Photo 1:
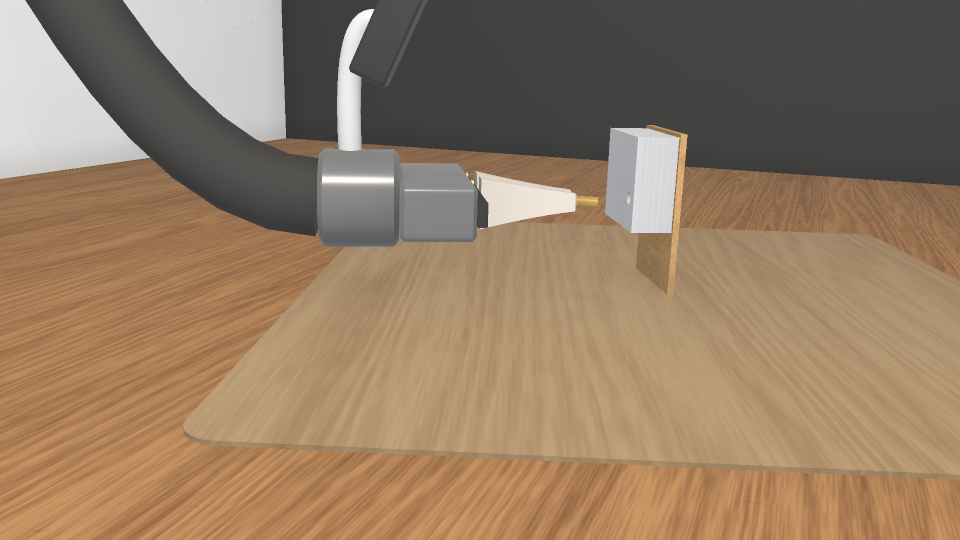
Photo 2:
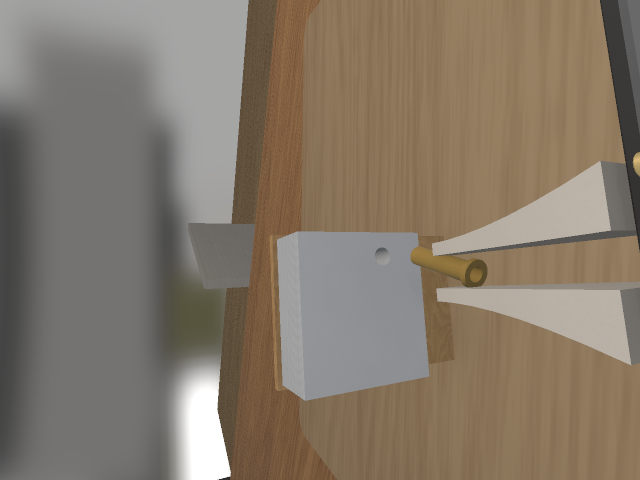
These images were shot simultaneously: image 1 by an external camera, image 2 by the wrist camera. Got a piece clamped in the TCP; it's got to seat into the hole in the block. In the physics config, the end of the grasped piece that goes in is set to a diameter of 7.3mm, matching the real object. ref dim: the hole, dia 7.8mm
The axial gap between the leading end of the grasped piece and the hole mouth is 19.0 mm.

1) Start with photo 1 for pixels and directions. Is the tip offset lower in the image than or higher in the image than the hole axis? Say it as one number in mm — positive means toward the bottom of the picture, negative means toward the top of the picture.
3.1
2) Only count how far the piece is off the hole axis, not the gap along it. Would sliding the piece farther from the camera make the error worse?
Yes
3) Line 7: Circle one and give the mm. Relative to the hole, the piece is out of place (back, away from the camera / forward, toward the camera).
Back, away from the camera, 1.9 mm
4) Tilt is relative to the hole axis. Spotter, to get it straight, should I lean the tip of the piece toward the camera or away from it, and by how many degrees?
Away from the camera, 17°
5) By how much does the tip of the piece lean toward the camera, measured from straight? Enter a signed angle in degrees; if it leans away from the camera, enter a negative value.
17°
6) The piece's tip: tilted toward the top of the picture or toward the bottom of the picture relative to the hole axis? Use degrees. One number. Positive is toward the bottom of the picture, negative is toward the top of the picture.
3
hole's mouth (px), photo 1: (628, 198)
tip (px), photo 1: (598, 202)
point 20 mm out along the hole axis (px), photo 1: (597, 197)
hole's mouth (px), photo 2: (382, 256)
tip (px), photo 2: (417, 255)
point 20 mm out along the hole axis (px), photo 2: (412, 252)
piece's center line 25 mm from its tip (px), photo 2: (467, 271)
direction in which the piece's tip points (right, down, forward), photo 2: [-0.41, -0.17, 0.90]
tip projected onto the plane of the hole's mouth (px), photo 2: (389, 259)
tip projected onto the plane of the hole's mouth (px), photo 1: (627, 203)
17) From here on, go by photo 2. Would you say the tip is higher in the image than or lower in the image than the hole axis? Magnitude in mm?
lower, 1.7 mm
